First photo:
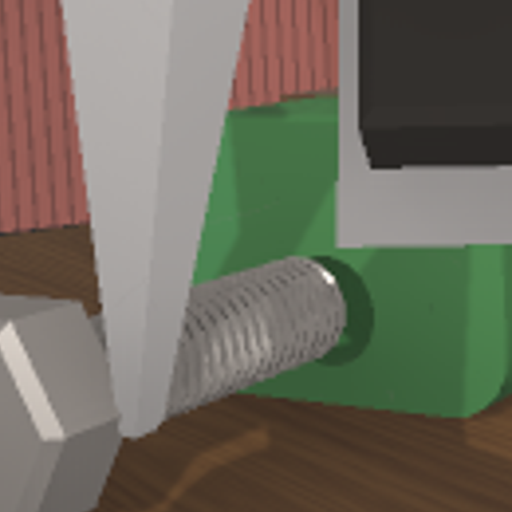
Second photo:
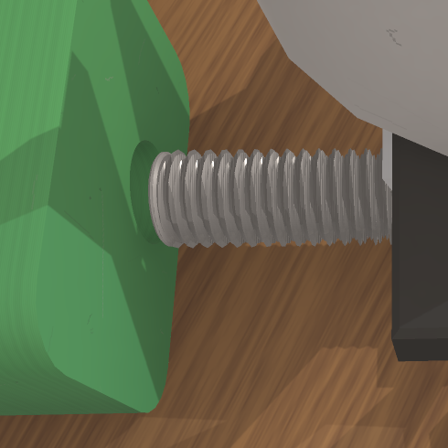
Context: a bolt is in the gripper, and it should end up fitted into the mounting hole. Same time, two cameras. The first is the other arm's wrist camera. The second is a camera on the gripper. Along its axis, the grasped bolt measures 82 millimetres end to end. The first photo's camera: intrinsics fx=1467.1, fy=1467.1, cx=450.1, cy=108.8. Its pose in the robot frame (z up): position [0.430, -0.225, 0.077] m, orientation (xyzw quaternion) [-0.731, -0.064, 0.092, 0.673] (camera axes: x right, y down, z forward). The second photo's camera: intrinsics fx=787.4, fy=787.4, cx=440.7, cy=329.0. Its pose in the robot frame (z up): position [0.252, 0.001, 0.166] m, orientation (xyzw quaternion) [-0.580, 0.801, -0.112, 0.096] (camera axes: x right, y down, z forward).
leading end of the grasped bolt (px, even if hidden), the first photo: (304, 306)
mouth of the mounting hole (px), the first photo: (326, 311)
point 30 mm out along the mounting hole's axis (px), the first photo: (228, 347)
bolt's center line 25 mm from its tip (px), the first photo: (220, 336)
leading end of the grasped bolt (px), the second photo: (165, 199)
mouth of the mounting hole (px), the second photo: (150, 192)
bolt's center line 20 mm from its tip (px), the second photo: (262, 198)
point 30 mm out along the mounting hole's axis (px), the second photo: (294, 189)
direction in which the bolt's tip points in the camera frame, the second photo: [-1.00, 0.01, 0.02]
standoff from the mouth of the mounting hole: 3.8 mm
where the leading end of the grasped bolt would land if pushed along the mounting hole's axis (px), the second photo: (147, 200)
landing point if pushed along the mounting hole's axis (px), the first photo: (316, 302)

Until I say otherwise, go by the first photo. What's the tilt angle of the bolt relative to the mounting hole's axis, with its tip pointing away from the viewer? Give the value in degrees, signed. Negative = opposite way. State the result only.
-1

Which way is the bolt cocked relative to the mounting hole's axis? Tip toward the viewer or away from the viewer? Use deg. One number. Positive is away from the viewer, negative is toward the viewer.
-1

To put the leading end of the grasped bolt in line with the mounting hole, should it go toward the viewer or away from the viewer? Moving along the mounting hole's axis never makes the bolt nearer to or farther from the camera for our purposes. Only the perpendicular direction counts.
toward

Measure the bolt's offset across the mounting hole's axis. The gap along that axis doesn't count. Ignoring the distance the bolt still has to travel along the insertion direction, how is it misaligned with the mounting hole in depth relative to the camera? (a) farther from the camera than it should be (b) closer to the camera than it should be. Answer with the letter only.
a

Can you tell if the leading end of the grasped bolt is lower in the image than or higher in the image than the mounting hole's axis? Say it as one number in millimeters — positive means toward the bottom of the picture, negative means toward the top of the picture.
-2.2

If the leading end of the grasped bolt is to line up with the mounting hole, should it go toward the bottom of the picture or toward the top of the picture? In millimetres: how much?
down, 2.2 mm

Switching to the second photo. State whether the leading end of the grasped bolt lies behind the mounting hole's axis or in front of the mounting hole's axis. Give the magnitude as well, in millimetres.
in front, 2.4 mm

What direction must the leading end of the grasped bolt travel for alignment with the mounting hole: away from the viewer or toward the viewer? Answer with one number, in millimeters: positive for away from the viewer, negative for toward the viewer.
2.4

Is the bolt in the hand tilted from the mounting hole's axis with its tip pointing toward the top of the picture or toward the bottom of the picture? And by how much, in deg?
up, 1°
